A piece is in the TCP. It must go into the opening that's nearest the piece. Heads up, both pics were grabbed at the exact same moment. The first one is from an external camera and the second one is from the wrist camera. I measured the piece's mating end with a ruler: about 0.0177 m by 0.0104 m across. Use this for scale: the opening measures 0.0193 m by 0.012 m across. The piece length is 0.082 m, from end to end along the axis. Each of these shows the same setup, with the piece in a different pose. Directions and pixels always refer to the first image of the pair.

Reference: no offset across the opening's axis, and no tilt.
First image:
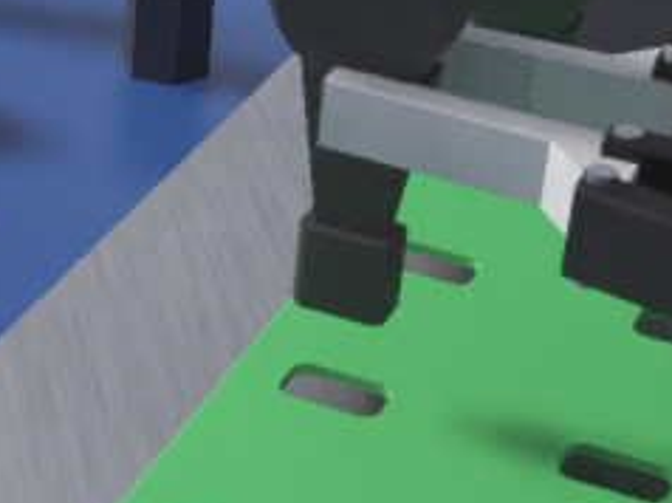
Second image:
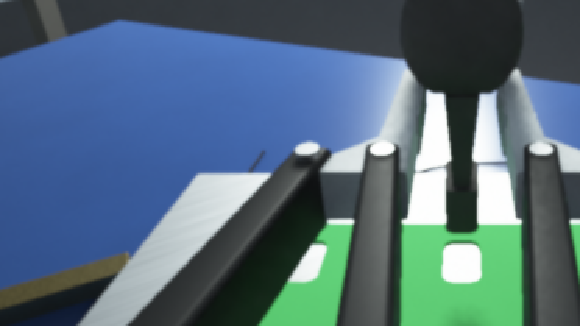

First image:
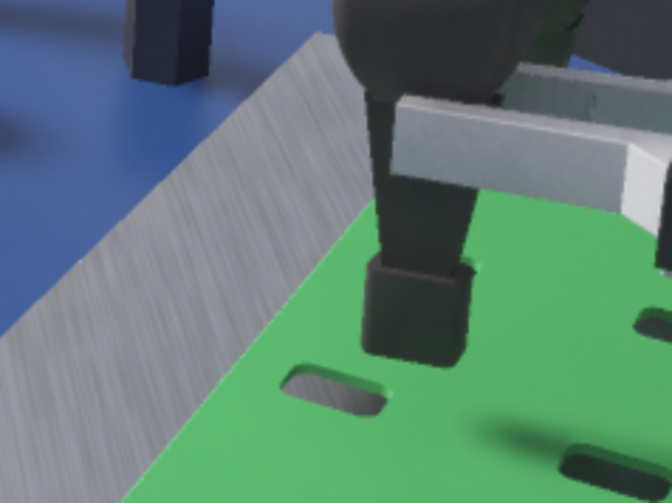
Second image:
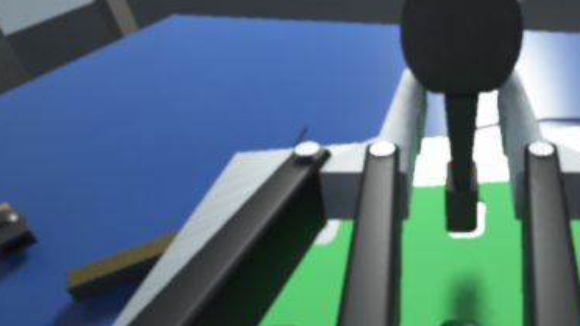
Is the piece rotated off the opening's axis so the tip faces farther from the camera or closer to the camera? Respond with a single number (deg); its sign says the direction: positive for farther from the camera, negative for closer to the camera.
-8.0

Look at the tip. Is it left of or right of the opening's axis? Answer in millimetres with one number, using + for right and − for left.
+13

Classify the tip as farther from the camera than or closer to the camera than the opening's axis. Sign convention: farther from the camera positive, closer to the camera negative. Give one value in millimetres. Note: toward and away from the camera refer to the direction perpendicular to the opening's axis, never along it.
-3

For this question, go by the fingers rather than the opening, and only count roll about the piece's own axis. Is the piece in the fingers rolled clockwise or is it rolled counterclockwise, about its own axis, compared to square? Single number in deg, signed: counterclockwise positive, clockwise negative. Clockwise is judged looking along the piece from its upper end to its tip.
0.0

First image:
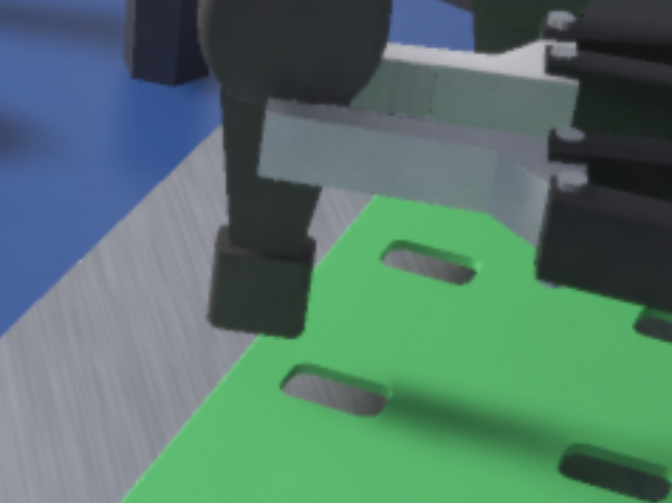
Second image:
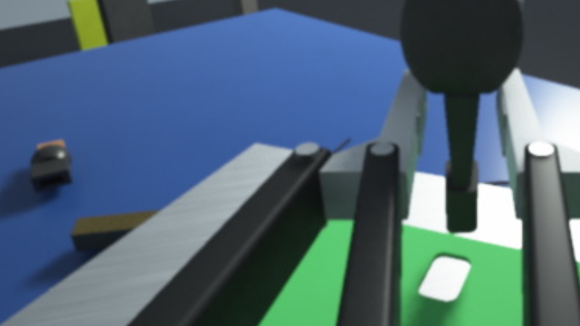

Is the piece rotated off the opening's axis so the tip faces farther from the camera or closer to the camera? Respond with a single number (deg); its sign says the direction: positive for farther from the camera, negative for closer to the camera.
+0.7

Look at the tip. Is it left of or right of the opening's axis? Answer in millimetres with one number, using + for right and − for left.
-15

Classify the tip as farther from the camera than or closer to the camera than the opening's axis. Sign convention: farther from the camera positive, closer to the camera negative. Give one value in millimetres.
+5

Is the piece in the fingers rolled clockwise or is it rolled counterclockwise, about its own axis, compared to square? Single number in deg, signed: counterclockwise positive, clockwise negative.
0.0

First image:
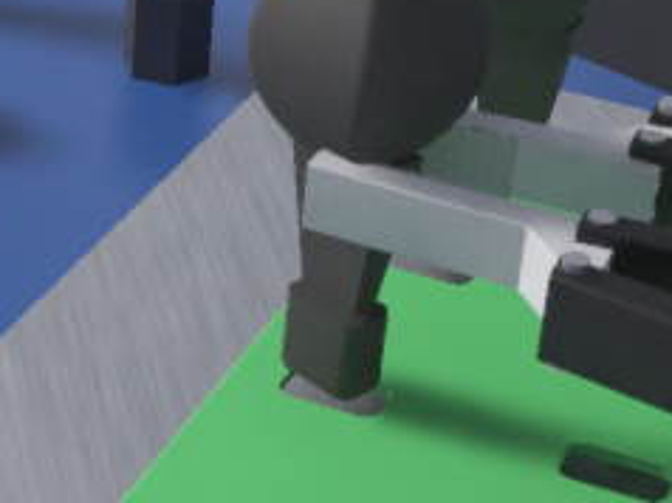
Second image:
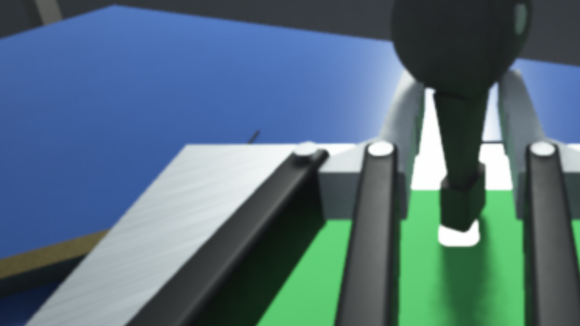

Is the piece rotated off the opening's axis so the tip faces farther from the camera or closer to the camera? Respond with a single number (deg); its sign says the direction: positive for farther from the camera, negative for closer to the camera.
+0.1

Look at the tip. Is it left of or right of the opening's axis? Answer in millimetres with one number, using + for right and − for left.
-1

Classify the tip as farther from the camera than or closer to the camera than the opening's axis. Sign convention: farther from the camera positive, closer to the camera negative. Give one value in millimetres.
+2

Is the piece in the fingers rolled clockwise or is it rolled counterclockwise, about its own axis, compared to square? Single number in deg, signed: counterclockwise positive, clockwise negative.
-23.6
